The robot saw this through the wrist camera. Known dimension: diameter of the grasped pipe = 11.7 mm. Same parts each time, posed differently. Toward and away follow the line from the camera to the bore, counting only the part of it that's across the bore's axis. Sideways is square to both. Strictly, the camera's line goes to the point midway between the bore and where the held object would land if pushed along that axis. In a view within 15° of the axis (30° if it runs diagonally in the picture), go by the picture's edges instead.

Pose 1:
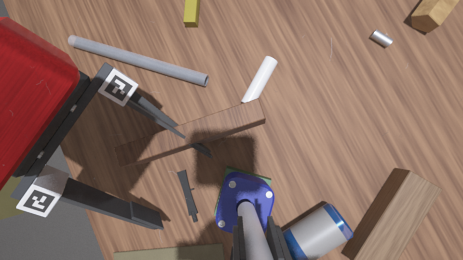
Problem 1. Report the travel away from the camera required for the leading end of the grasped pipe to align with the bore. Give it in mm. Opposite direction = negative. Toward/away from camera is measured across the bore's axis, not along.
-0.1

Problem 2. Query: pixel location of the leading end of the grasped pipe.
(246, 210)

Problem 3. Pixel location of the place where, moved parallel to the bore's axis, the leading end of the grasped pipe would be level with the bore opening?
(245, 208)

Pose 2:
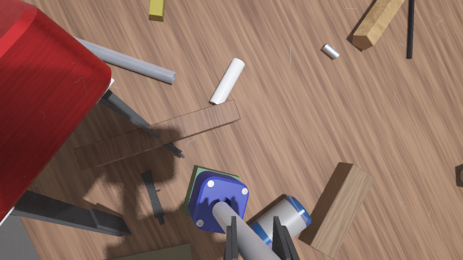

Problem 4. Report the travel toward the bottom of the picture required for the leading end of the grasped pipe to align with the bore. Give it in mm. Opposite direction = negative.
0.6

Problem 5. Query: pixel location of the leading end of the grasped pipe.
(221, 210)

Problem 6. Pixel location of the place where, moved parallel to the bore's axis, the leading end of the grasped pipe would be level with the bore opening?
(217, 205)

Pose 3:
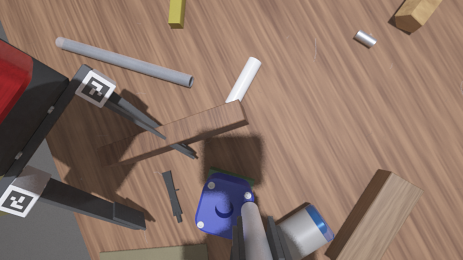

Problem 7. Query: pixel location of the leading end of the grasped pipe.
(249, 210)

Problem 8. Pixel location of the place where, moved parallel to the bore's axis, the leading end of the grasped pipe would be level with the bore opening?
(249, 208)

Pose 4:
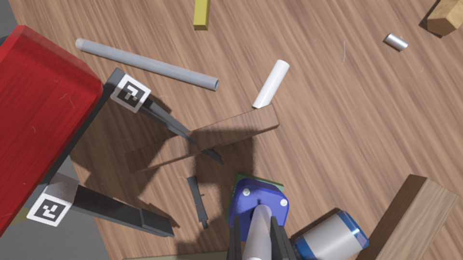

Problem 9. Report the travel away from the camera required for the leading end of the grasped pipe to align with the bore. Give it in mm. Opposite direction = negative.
1.8

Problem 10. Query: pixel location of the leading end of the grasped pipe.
(262, 213)

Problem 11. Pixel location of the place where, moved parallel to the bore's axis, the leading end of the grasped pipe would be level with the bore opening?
(262, 212)

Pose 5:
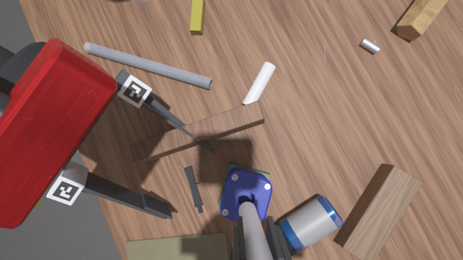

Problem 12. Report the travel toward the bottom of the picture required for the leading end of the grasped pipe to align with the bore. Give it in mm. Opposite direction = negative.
-1.4

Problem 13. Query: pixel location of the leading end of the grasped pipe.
(247, 210)

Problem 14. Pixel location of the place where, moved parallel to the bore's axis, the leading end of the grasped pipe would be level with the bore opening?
(244, 200)
